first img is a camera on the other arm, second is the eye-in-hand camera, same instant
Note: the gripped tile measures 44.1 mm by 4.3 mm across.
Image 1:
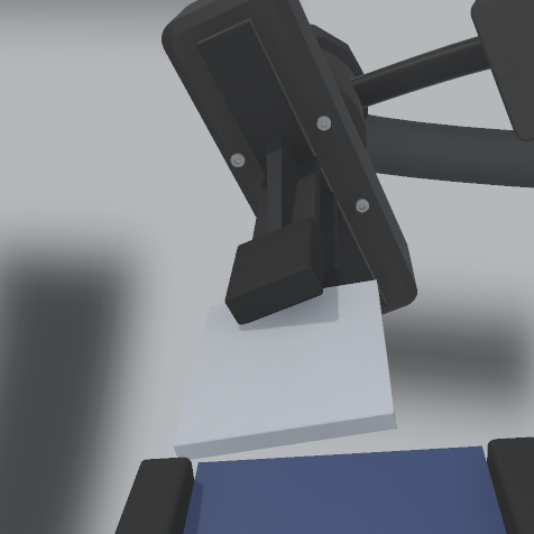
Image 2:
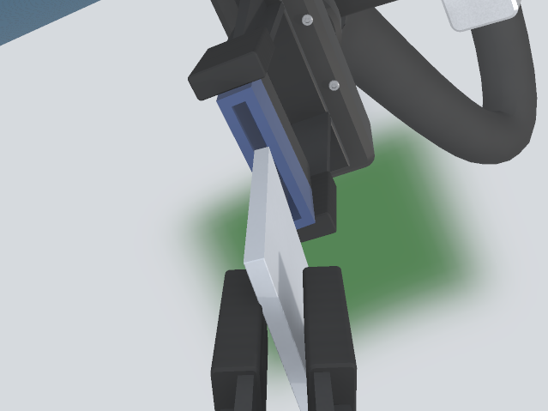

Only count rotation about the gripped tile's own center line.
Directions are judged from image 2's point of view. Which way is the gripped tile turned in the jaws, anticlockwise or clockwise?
anticlockwise
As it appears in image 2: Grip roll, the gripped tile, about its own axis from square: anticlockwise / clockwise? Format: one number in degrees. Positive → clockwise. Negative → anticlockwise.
-14
